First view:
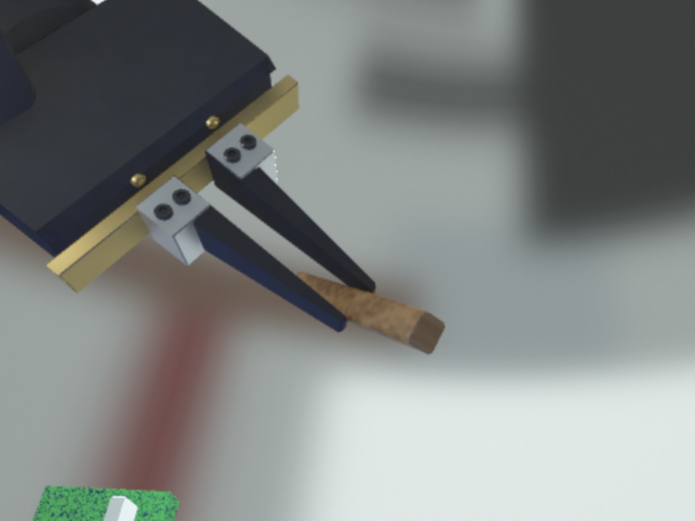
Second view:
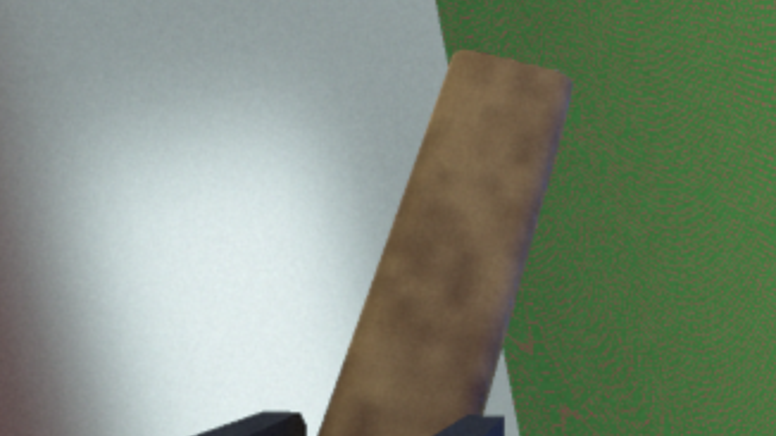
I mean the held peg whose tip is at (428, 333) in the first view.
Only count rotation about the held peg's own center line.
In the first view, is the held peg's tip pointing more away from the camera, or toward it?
Toward
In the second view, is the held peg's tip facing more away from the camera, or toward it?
Away
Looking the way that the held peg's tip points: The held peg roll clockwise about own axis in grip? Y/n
Yes
